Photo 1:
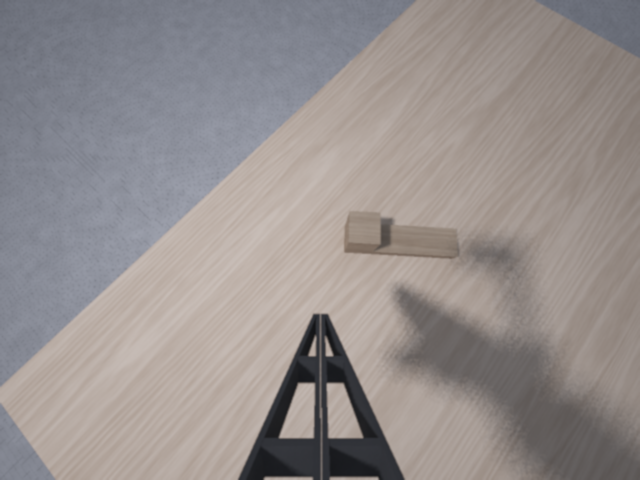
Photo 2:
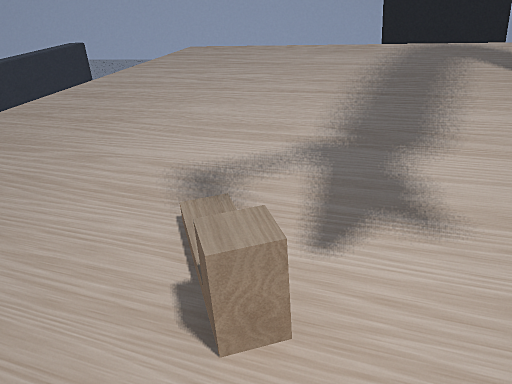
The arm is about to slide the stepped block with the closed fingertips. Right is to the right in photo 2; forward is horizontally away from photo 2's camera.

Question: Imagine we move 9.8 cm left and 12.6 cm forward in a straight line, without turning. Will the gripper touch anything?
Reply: No.
